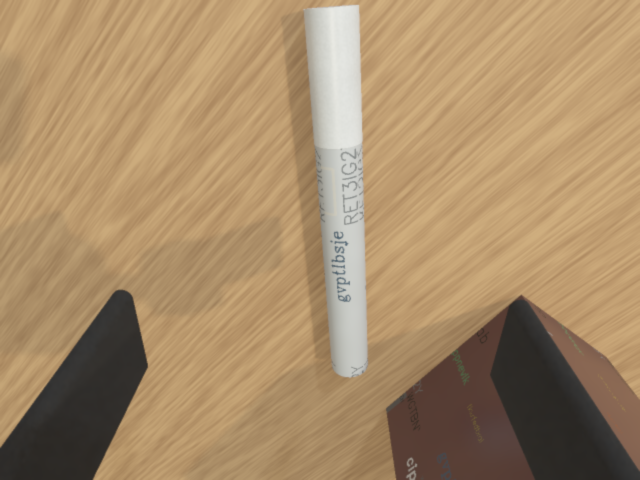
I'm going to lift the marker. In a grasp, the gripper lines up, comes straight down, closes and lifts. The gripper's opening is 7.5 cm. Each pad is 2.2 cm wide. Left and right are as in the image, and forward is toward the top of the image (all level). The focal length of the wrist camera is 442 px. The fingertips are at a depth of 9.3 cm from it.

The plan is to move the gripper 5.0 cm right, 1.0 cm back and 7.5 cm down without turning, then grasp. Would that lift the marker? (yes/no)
no
